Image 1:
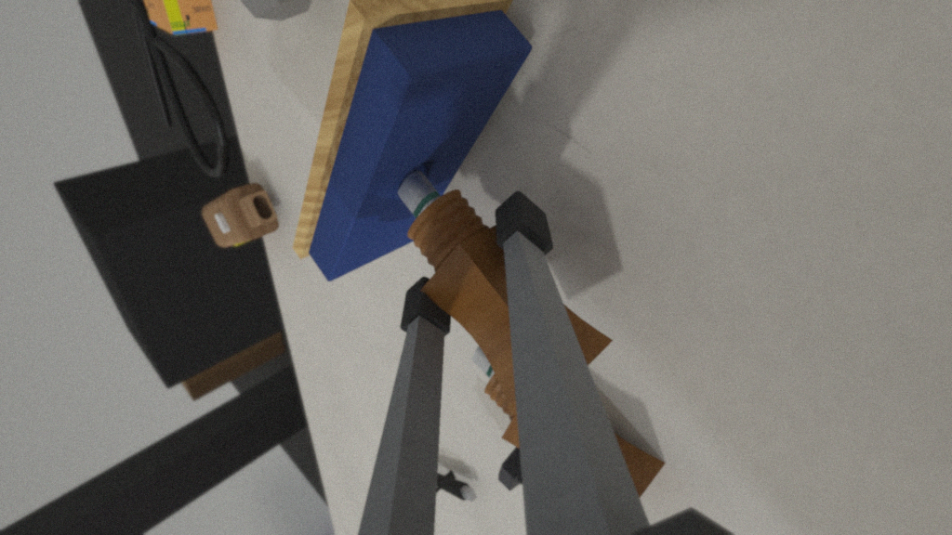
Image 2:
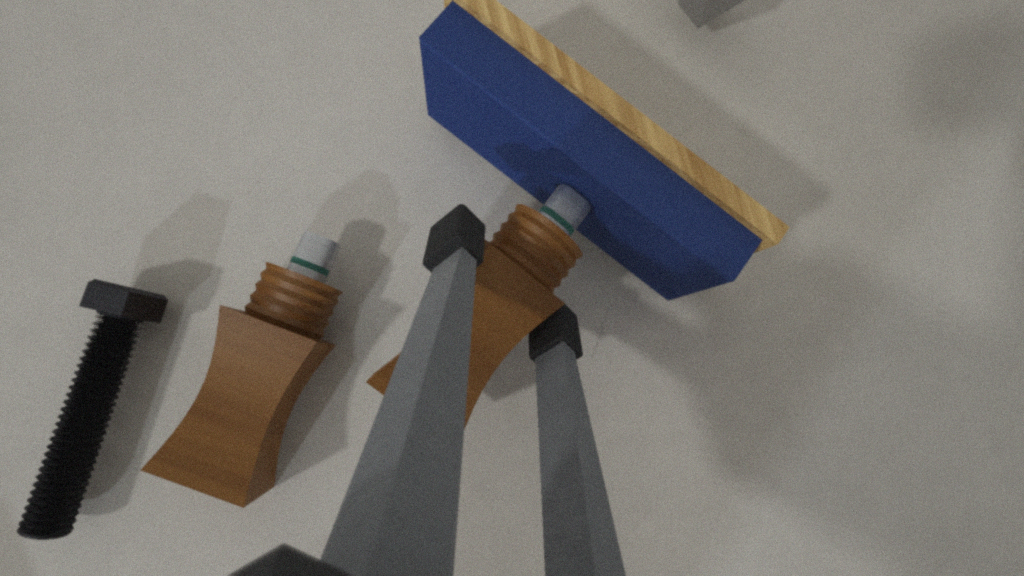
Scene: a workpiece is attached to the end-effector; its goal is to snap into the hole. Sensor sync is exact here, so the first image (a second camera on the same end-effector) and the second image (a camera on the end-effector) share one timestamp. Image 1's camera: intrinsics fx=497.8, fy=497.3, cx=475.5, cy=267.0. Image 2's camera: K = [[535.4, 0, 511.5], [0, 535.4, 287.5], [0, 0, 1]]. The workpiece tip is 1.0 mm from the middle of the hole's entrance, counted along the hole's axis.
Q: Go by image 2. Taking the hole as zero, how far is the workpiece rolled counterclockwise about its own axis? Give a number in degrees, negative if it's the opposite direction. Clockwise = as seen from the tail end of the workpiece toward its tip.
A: -6
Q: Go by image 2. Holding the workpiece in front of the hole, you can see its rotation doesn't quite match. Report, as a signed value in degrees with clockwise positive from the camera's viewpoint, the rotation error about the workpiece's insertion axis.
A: +6 degrees
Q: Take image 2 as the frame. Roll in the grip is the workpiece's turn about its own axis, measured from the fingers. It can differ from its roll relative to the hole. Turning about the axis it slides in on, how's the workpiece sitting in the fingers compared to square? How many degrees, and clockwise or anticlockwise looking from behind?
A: 22 degrees anticlockwise
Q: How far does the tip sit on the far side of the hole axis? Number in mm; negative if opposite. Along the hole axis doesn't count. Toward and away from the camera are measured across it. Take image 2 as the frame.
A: -5
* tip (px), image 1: (409, 182)
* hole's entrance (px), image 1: (421, 174)
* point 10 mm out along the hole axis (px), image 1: (440, 199)
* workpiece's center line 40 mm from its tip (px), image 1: (490, 287)
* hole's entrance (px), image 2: (573, 199)
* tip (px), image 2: (575, 196)
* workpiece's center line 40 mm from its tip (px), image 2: (488, 310)
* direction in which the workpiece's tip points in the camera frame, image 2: [0.60, -0.78, 0.16]
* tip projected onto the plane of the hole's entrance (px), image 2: (577, 194)
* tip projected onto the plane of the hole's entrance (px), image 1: (407, 180)
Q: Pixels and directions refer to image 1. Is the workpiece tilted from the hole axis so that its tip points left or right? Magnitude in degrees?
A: left, 1 degree
